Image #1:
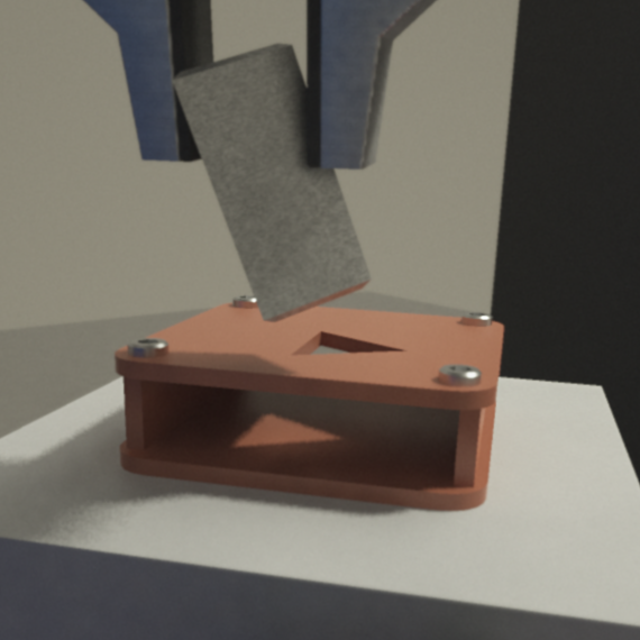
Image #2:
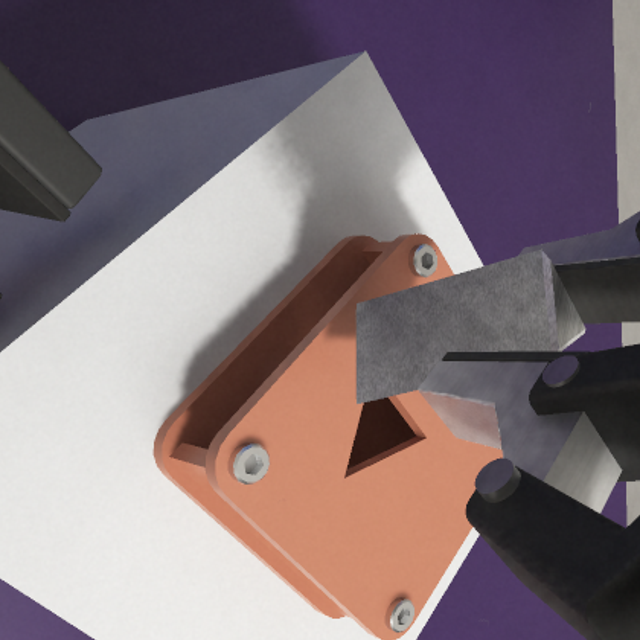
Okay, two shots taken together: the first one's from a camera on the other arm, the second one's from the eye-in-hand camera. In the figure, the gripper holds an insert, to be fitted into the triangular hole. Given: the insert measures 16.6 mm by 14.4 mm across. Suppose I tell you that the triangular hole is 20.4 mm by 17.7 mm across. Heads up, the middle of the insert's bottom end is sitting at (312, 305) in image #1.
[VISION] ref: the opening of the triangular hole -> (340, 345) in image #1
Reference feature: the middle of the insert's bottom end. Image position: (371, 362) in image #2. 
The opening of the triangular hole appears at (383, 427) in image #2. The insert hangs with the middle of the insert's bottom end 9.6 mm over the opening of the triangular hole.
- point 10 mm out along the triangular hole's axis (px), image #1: (342, 286)
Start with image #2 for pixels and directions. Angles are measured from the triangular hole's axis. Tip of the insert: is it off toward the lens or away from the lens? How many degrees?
Toward the lens, 11.3°
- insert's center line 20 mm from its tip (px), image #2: (479, 334)
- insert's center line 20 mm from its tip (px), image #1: (263, 169)
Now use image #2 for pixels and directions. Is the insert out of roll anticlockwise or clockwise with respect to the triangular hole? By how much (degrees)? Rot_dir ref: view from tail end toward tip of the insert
0.0°
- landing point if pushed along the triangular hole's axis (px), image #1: (310, 368)
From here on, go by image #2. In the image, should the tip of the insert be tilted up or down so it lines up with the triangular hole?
up
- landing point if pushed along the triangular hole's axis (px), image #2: (333, 357)
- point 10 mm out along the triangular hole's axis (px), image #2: (422, 434)
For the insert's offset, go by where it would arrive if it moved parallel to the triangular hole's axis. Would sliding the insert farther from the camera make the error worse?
No
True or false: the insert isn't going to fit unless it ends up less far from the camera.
False
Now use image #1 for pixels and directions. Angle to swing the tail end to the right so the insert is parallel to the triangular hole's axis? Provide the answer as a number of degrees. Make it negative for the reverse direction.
+21.3
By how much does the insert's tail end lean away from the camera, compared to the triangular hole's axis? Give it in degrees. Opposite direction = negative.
+3.2
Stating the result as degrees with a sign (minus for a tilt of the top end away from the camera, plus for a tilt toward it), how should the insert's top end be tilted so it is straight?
+3.2°
